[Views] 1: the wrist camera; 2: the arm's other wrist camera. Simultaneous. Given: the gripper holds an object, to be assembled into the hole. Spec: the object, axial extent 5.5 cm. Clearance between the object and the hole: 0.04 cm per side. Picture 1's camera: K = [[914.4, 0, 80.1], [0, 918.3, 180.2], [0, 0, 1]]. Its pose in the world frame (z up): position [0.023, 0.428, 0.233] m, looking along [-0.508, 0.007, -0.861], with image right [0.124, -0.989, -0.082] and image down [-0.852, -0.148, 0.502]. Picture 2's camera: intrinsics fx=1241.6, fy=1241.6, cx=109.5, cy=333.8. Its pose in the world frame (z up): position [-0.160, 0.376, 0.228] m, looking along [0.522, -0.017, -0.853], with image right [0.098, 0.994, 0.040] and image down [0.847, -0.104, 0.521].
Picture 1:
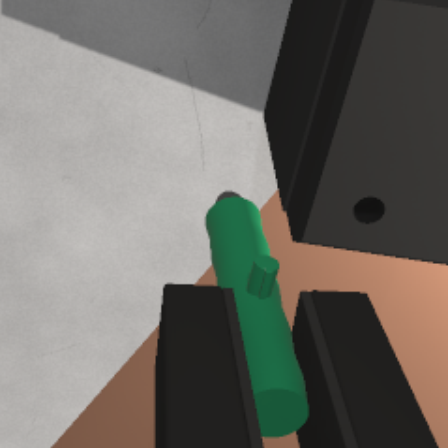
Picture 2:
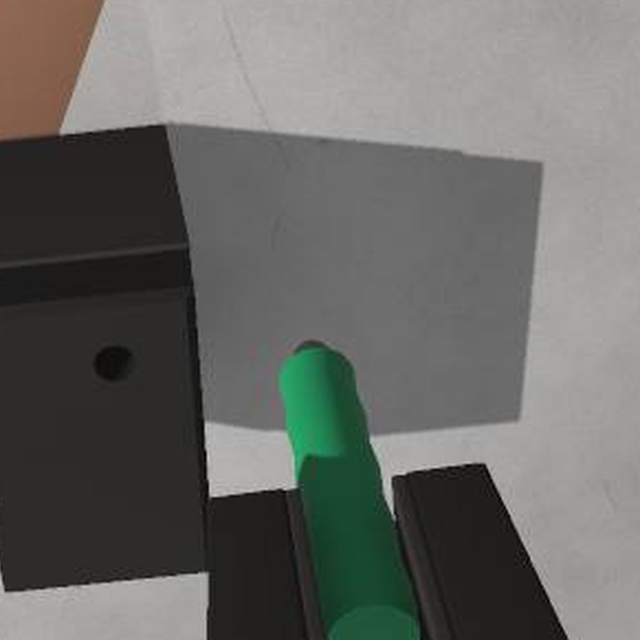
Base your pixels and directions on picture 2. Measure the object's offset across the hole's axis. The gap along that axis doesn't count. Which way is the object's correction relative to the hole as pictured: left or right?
Left
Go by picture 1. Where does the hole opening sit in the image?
[369, 210]
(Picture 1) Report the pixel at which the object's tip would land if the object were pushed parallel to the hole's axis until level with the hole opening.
[227, 191]
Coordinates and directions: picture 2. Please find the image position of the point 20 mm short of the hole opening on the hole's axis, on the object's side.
[121, 448]
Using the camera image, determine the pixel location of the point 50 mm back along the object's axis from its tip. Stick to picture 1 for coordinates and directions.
[269, 388]
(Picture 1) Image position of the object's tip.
[228, 199]
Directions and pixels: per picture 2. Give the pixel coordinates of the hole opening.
[114, 363]
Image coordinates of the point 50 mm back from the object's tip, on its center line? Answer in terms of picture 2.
[366, 606]
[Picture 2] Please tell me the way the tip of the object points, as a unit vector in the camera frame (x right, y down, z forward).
[0.02, -0.52, 0.85]
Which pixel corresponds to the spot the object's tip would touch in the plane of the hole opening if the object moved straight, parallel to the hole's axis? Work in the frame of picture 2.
[306, 340]
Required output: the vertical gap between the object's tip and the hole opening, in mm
3.0 mm
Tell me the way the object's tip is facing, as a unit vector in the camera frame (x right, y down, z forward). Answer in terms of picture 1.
[0.02, -0.52, 0.85]
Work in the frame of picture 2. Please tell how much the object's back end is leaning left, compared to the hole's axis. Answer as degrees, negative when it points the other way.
3
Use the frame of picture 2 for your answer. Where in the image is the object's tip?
[310, 351]
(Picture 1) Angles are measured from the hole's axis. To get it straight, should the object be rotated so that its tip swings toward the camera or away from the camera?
Away from the camera
